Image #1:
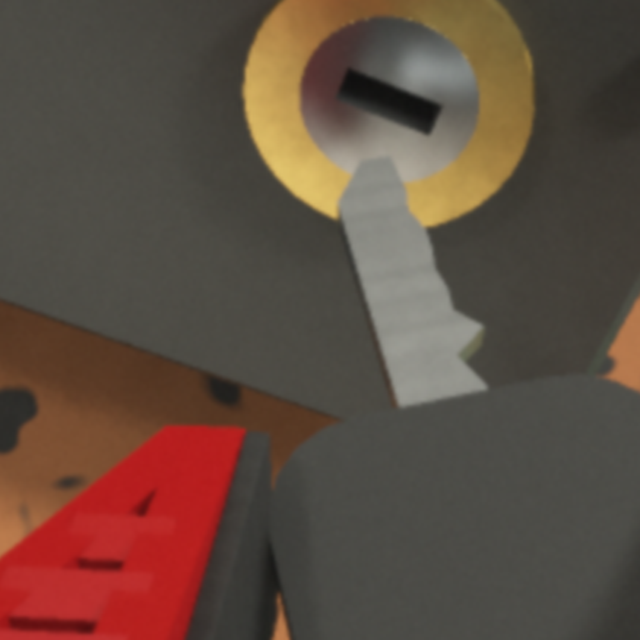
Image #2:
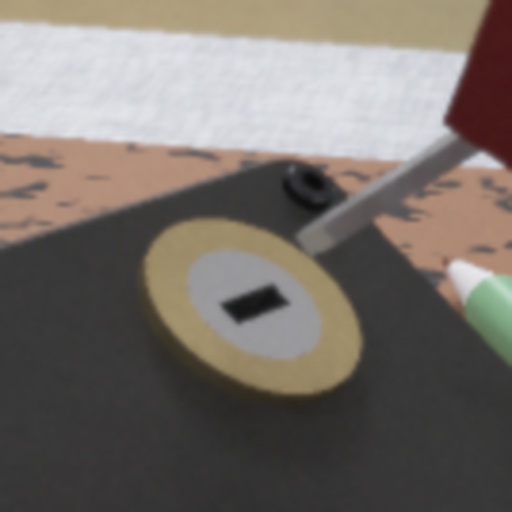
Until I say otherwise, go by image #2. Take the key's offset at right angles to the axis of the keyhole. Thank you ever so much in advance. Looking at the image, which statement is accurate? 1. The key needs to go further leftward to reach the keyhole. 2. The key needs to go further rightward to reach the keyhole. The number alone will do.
1
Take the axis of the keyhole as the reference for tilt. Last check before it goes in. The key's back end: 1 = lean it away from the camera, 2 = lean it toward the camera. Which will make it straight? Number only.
2
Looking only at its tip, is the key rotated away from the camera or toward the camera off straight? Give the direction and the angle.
Toward the camera, 18.3°
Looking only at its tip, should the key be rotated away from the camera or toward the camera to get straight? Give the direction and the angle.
Away from the camera, 18.3°
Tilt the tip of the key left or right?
Right
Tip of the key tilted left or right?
Left
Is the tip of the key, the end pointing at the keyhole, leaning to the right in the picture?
No
